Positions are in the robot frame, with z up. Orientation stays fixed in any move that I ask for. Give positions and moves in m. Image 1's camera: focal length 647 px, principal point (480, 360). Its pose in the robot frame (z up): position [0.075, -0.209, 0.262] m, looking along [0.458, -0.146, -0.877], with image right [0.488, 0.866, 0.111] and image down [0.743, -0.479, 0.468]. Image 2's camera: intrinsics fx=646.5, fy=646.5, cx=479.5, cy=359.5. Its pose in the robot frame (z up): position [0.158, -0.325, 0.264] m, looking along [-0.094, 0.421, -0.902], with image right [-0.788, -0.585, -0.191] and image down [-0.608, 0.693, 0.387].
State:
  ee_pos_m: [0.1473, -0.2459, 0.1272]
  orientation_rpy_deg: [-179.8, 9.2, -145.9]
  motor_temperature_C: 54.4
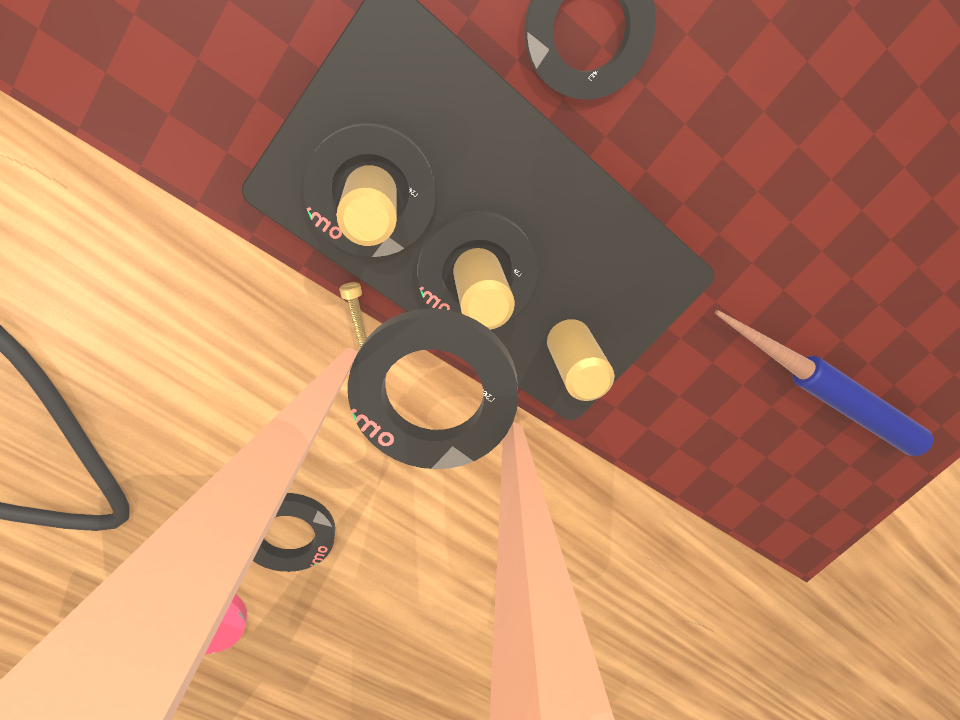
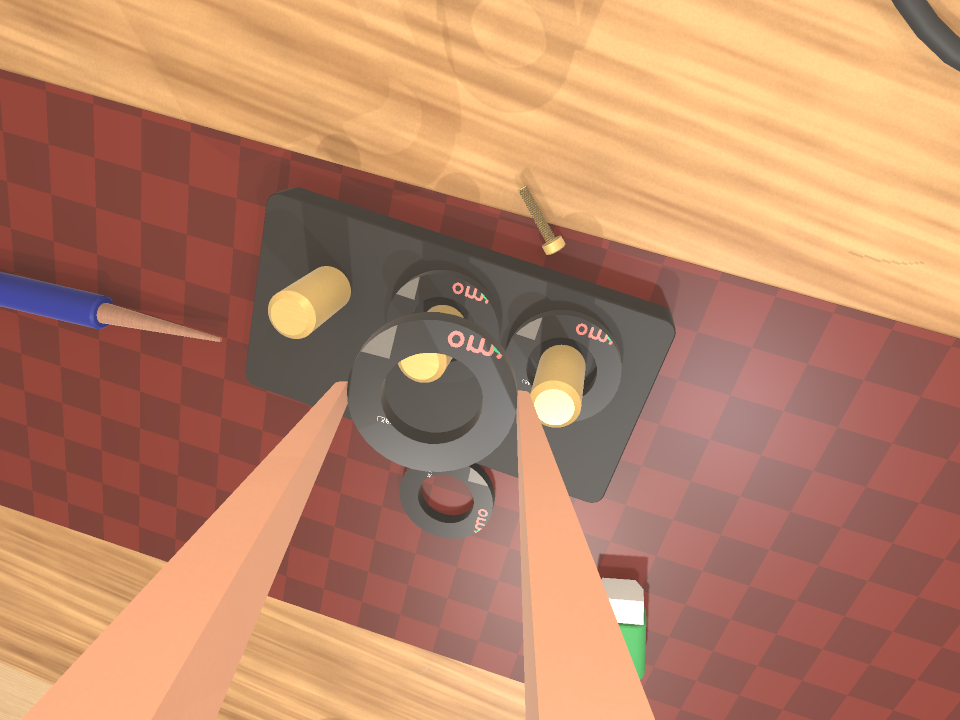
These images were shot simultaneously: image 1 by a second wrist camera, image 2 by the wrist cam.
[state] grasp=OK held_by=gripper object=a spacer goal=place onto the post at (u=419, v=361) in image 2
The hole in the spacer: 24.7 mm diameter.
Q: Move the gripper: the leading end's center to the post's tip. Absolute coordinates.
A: [0.1534, -0.2284, 0.0879]
